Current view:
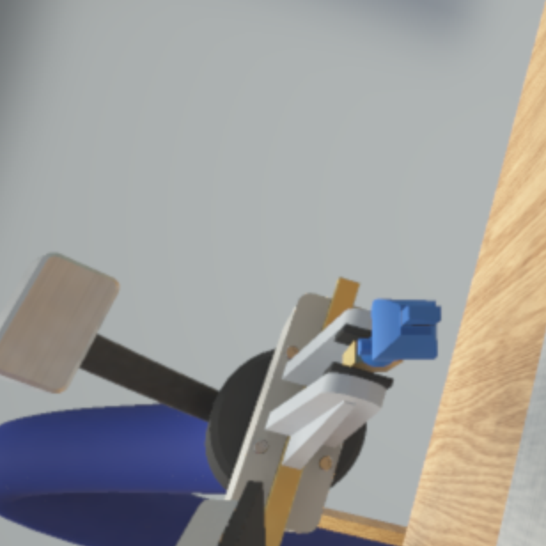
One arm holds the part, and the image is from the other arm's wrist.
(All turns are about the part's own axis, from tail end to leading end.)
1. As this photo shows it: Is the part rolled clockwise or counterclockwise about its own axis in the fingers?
Counterclockwise

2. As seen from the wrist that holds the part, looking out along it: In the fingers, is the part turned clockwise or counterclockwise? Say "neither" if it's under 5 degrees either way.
Clockwise

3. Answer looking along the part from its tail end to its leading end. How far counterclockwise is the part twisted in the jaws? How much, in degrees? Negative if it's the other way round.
-16

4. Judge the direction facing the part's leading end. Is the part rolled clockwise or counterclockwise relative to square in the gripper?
Counterclockwise
